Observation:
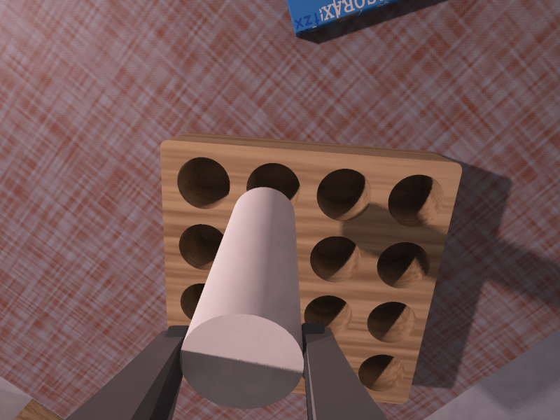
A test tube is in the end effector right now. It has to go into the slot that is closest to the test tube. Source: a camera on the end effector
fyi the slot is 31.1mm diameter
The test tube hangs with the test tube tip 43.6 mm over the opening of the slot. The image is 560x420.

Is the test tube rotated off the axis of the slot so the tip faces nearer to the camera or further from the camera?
Nearer

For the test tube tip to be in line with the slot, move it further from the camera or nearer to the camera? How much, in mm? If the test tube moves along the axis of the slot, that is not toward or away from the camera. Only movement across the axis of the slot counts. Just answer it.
0.8 mm nearer

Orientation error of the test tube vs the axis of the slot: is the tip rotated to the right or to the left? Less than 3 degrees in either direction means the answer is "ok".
Left

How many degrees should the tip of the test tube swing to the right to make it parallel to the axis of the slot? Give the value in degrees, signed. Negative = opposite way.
+3.8

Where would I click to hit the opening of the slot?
[273, 189]

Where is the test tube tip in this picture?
[264, 215]

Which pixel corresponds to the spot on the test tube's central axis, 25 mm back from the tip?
[260, 240]

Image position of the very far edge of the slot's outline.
[265, 213]

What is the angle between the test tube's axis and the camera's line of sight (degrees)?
22.9

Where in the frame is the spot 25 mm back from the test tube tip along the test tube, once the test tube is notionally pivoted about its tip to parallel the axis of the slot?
[257, 236]

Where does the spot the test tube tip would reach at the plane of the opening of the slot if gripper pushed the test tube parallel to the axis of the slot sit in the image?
[272, 190]
